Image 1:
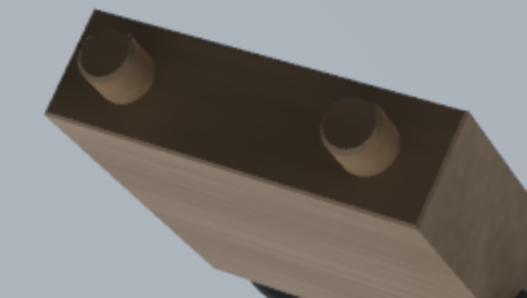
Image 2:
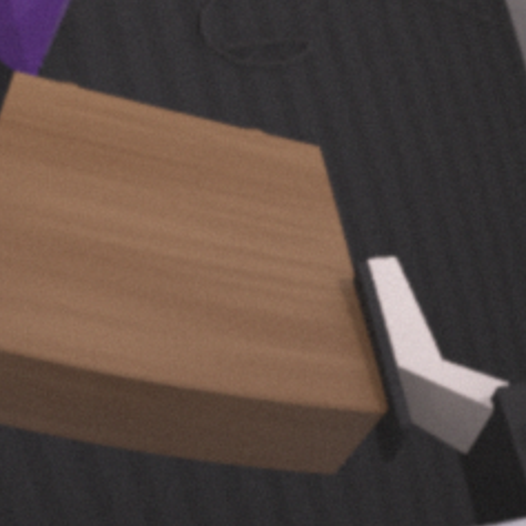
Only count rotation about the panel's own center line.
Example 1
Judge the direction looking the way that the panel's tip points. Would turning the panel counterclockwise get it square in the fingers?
Yes

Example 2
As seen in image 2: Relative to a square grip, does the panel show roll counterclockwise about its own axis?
No

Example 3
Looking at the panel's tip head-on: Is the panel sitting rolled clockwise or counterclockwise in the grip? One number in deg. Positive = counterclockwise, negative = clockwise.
17

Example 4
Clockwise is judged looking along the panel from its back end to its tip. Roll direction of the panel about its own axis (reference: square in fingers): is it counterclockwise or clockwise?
Clockwise
